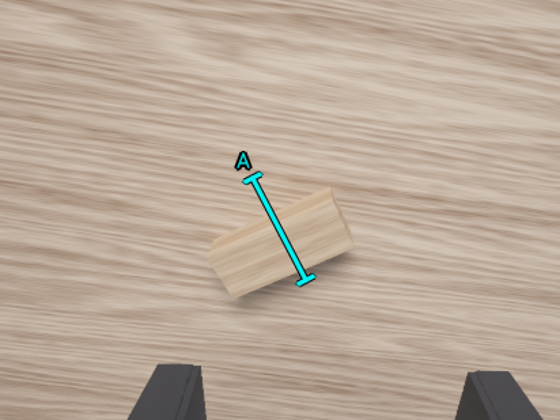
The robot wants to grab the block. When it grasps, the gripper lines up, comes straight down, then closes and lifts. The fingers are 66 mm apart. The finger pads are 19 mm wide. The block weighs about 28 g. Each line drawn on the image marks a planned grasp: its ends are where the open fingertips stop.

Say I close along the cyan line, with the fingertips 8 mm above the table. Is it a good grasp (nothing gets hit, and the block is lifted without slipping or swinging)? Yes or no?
Yes
